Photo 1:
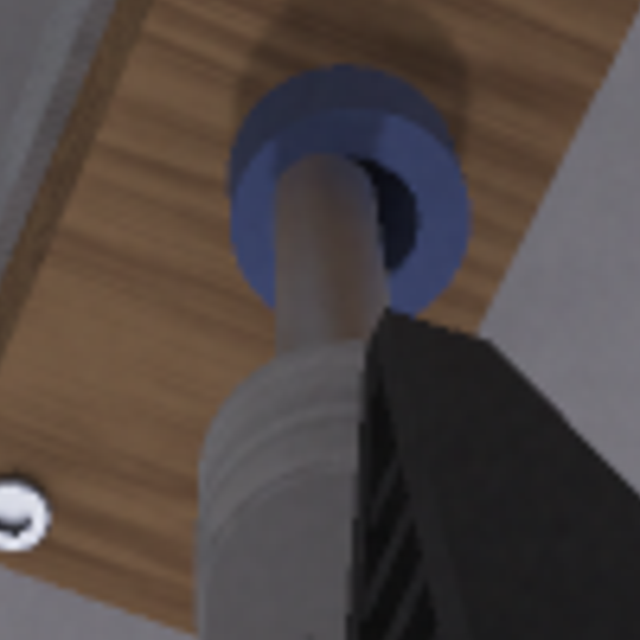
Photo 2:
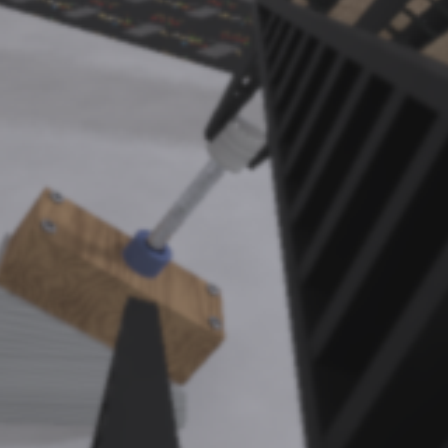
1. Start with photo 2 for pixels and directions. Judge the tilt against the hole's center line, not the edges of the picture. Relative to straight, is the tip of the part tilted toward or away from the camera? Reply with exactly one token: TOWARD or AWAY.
AWAY
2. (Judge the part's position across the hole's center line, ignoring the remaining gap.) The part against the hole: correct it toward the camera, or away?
away
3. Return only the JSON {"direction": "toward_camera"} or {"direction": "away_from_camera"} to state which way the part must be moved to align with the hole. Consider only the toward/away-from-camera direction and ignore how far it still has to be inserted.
{"direction": "away_from_camera"}
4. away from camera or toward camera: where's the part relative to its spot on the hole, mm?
toward camera, 3.3 mm
